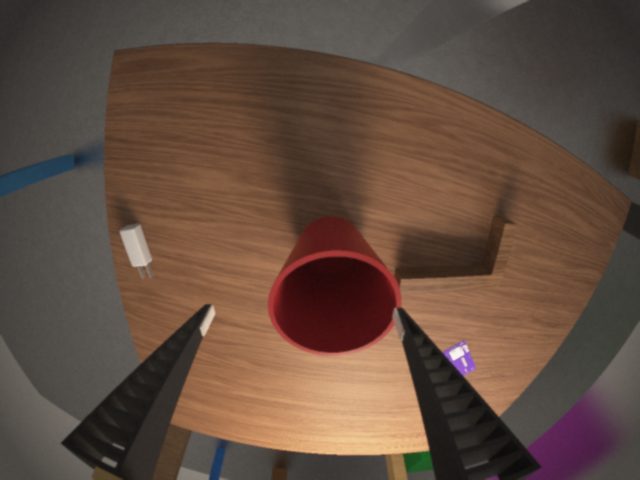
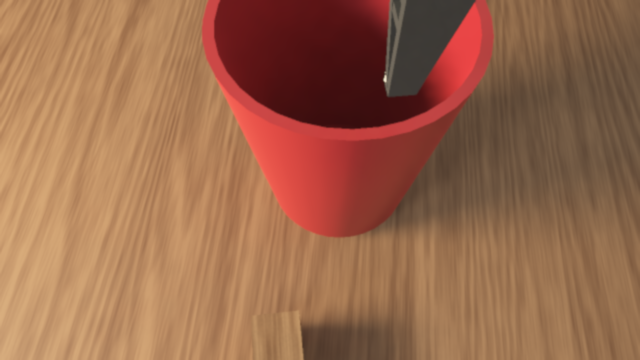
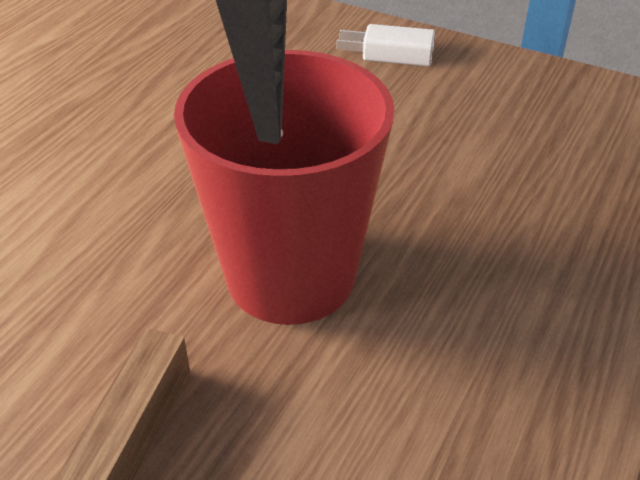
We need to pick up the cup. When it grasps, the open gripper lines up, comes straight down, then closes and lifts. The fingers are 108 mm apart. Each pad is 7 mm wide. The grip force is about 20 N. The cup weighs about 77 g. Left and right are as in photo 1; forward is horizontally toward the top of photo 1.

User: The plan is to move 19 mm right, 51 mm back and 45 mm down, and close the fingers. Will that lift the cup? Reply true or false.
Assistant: false

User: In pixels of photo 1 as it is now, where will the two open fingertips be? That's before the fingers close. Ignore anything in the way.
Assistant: (265, 325) and (394, 325)

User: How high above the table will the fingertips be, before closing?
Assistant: 63 mm

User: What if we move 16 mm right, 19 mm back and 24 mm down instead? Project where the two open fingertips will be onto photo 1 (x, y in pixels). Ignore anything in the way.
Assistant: (250, 310) and (403, 310)

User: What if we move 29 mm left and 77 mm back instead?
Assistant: (203, 379) and (339, 389)

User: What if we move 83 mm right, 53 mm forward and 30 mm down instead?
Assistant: (350, 209) and (501, 215)

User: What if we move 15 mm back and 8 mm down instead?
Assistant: (222, 318) and (387, 321)
